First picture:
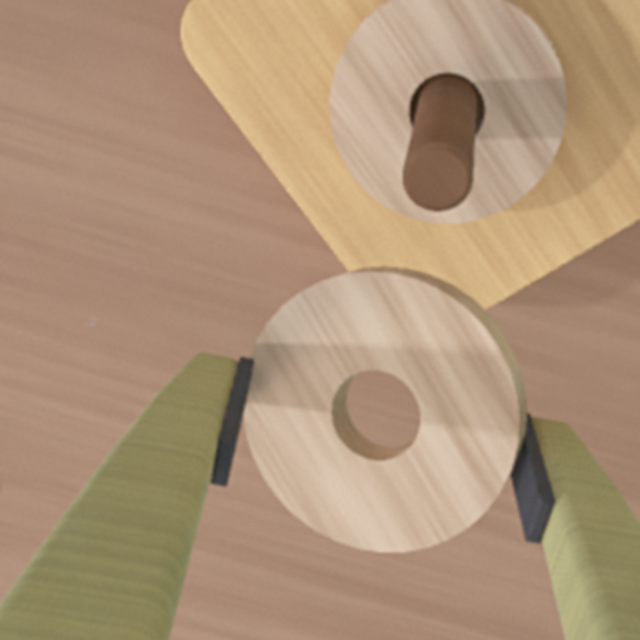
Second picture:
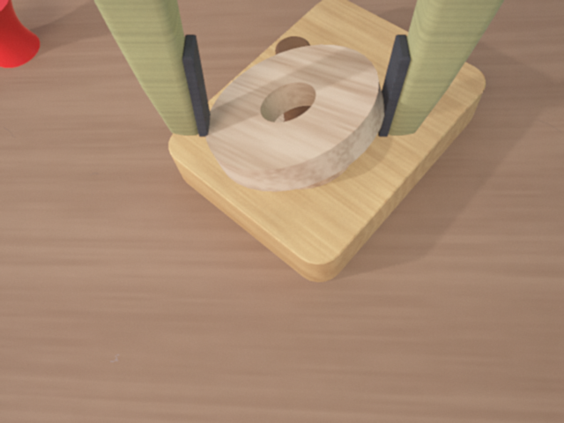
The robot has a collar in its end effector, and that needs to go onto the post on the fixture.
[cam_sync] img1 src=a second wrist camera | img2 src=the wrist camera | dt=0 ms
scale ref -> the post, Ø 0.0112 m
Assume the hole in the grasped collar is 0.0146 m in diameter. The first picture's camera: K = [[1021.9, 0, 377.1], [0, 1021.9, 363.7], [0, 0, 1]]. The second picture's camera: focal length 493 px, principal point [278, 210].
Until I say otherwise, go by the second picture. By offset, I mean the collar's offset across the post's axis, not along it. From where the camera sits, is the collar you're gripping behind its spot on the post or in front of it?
In front
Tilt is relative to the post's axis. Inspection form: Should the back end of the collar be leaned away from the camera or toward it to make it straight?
The back end should be leaned 14° toward the camera.
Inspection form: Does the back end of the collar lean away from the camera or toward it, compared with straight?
The back end leans 14° away from the camera.
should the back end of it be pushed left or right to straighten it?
right
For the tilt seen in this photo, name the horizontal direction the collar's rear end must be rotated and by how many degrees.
Right, 14°
